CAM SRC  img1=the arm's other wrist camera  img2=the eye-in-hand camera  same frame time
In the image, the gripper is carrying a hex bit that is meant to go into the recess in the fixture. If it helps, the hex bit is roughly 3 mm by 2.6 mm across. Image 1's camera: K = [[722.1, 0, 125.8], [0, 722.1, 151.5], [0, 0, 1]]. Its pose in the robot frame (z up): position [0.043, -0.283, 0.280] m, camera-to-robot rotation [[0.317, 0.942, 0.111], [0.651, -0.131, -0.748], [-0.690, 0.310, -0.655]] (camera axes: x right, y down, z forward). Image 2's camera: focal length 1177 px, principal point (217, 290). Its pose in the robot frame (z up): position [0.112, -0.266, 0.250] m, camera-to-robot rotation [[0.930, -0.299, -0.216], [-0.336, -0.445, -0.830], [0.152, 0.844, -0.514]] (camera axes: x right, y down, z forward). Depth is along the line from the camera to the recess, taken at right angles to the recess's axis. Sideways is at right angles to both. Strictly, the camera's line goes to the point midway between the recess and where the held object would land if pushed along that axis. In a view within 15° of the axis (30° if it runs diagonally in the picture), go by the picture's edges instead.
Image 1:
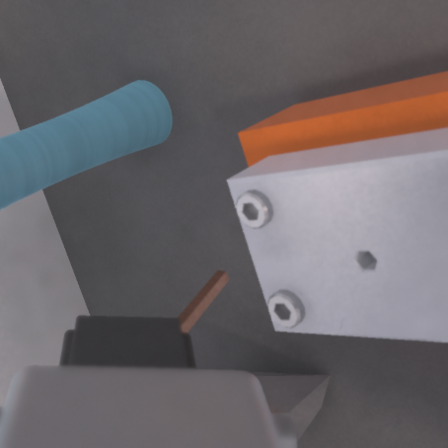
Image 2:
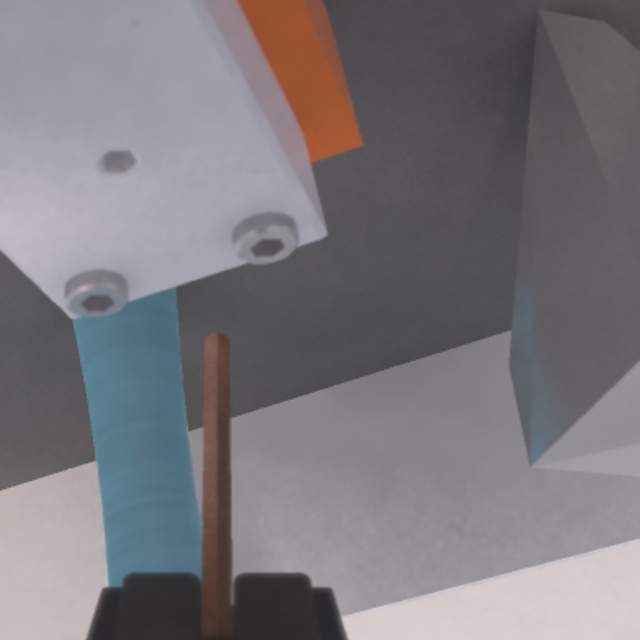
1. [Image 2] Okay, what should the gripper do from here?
Tilt the hex bit's rear end 7 degrees right and 20 degrees farther from the camera, pivoting on its leading end. Turn it 21 degrees counterclockwise, as seen from its rear end. Shift the hex bit 6.8 mm left and 23.9 mm closer to the camera. Then slide it straight in.
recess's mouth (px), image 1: (365, 261)
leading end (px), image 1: (221, 277)
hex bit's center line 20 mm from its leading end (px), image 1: (182, 325)
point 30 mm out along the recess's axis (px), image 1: (257, 354)
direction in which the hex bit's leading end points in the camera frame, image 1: [0.42, -0.22, 0.88]
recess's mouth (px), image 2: (118, 164)
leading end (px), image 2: (217, 341)
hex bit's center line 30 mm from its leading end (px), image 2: (217, 575)
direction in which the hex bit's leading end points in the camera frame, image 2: [0.00, -0.64, 0.77]
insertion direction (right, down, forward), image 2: [-0.15, -0.84, 0.51]
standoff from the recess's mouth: 6.7 mm
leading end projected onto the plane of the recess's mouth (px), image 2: (207, 287)
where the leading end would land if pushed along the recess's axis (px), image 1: (243, 261)
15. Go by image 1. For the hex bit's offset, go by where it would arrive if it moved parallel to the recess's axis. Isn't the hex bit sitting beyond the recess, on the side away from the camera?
Yes
